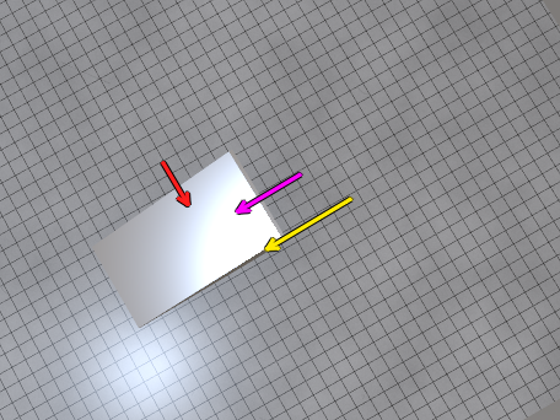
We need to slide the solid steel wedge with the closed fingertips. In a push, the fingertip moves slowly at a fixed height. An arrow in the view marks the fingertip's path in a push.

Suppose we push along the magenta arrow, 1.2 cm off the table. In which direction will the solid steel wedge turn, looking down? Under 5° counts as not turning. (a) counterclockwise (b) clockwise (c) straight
c
